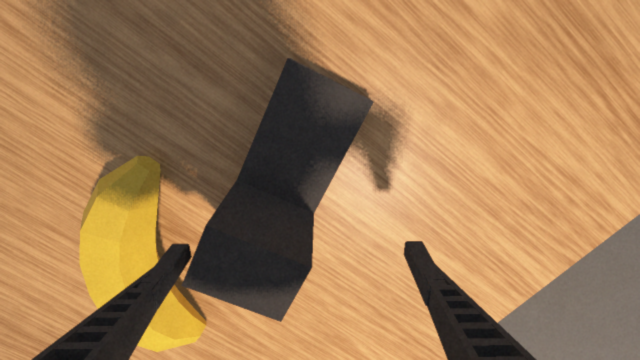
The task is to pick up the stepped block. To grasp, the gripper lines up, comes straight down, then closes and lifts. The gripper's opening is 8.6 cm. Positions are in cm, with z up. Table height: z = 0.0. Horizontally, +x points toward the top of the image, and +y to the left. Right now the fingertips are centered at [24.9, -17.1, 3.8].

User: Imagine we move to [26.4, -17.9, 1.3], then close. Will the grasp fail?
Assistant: Yes

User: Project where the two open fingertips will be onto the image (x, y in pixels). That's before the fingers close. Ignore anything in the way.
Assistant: [223, 190] and [410, 188]

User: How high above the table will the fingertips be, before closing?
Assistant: 1.3 cm

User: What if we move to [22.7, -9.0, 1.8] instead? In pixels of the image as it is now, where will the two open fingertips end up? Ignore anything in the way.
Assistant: [49, 264] and [224, 263]

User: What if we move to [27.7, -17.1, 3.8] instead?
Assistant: [179, 185] and [411, 183]

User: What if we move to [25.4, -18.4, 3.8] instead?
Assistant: [222, 238] and [437, 236]
